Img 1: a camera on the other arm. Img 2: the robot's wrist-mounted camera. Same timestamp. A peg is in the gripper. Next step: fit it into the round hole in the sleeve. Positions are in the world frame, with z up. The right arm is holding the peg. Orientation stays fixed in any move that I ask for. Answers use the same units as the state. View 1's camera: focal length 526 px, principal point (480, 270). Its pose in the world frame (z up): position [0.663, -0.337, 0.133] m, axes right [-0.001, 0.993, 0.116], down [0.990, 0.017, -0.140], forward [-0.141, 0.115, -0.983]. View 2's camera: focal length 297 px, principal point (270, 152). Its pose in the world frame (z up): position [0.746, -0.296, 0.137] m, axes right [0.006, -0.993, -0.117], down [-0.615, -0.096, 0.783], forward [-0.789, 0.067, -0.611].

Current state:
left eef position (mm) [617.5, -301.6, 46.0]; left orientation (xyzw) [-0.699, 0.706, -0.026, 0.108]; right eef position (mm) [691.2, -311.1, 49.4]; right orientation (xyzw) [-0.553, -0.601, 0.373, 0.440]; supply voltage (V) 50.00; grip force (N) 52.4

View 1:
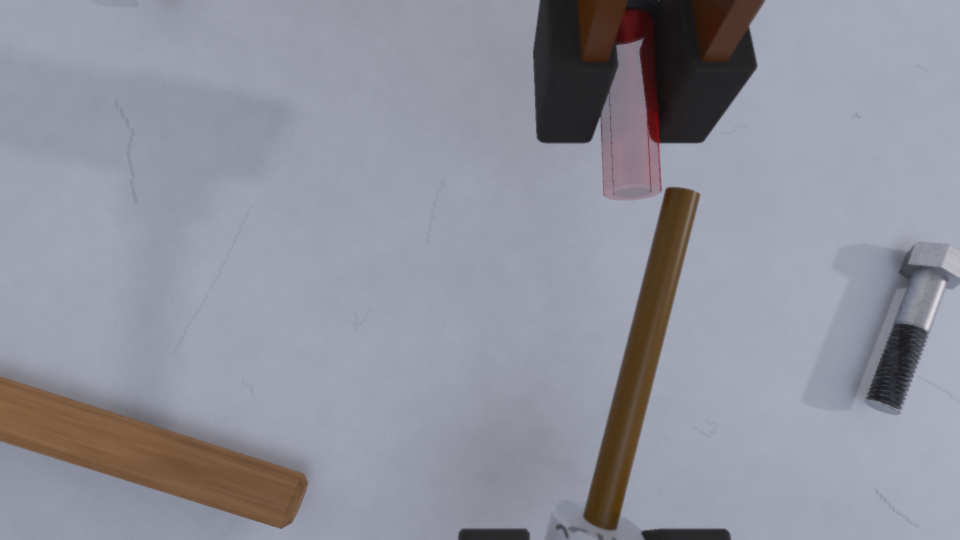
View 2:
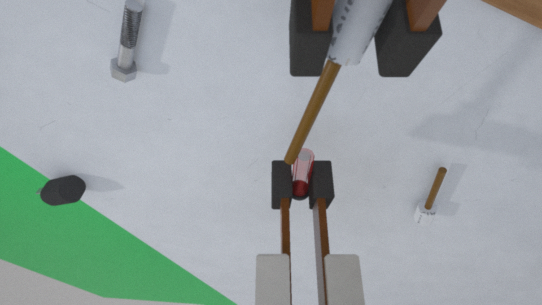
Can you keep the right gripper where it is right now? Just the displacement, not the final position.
[0.0, 0.0, 0.0]

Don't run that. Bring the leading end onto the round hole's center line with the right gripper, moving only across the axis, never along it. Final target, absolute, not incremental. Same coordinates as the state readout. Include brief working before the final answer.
Now at [691.2, -311.1, 49.4]
Move by [0.0, -6.6, -4.0]
x: 691.2 + 0.0 = 691.2
y: -311.1 - 6.6 = -317.7
z: 49.4 - 4.0 = 45.4
Final answer: [691.2, -317.7, 45.4]
